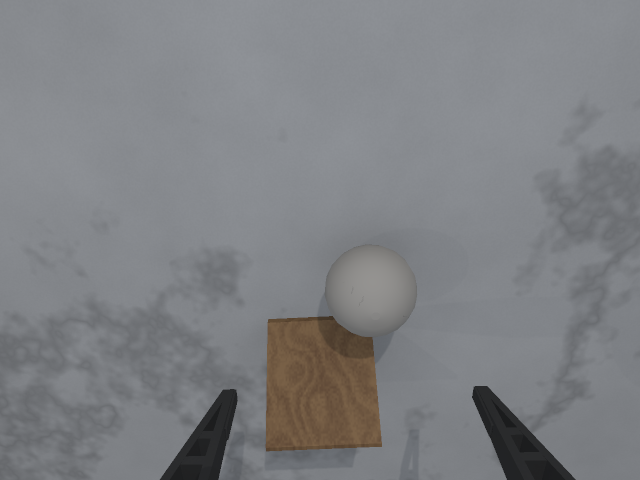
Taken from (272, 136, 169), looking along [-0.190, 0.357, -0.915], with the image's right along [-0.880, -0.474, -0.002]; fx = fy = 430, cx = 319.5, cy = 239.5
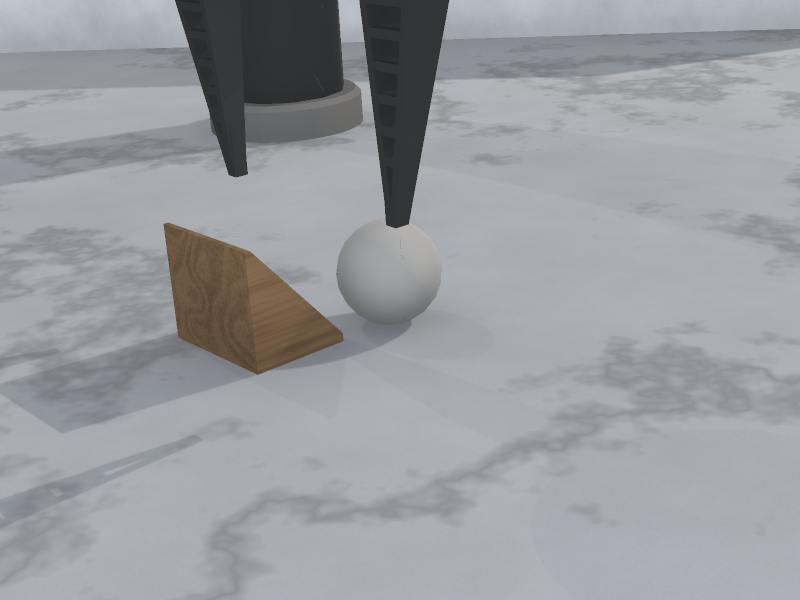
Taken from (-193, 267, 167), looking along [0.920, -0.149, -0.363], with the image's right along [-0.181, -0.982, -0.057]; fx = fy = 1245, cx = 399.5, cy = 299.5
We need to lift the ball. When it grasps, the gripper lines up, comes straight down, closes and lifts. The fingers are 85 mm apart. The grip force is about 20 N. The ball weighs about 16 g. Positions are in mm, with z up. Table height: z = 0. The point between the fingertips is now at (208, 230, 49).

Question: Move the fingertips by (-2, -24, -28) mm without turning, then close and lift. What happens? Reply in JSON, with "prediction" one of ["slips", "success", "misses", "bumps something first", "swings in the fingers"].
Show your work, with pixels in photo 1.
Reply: Open fingertips: (277, 305) and (488, 302)
Their height above the table: 21 mm
Way in: clear.
The fingers overlap it by 15 mm from their tips.
Width at the pads: 35 mm
Once gripped, the pads press on it about 15° from head-on.
Weight: about 16 g
Center of mass: (370, 290), 5 mm horizontally from the middle of where it's gripped
The pads can hold that.
Answer: {"prediction": "success"}

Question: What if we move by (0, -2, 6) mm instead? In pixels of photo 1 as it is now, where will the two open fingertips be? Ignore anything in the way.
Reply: (236, 403) and (482, 400)

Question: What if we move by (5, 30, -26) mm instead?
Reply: (209, 394) and (403, 391)

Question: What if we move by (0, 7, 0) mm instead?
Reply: (230, 406) and (461, 403)
